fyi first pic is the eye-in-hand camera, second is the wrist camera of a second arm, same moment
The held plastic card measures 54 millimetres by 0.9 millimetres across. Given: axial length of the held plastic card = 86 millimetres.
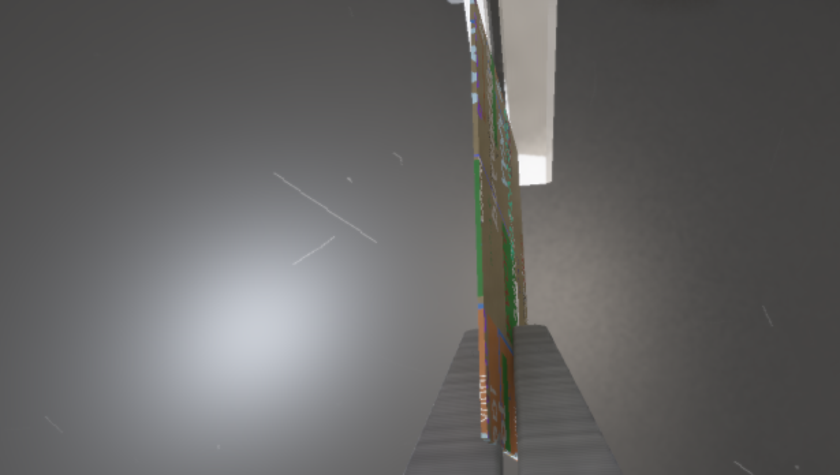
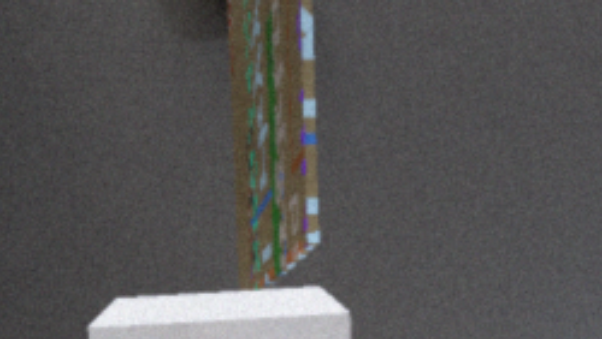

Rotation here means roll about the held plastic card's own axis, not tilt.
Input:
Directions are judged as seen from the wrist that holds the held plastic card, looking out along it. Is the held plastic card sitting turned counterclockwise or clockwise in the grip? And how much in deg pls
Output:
7.4 deg counterclockwise
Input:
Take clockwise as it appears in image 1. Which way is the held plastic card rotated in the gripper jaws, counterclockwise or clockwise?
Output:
counterclockwise
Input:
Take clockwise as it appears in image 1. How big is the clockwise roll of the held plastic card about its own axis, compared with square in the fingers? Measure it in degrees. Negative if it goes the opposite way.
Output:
-7.4
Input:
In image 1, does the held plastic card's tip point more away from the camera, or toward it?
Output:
away
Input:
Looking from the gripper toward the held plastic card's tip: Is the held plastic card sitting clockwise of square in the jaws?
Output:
no
